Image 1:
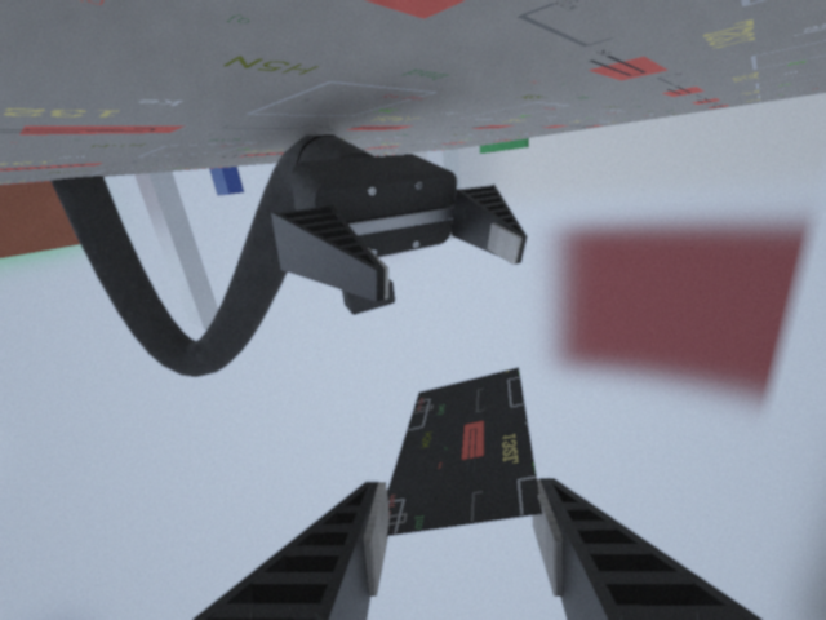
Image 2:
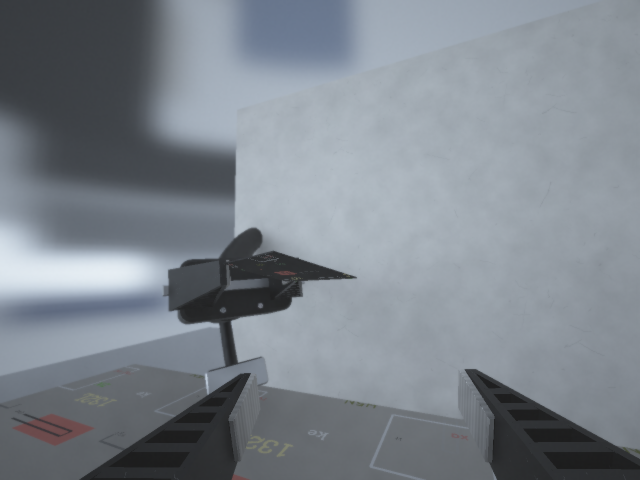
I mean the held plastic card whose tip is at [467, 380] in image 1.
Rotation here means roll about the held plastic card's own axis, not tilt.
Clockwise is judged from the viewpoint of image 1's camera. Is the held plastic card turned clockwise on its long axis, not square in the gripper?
no
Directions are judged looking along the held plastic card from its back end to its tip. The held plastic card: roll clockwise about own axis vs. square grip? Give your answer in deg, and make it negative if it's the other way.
-17
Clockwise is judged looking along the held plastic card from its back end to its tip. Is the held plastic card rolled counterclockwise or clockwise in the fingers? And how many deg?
counterclockwise, 17°
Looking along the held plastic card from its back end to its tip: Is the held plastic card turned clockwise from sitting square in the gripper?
no
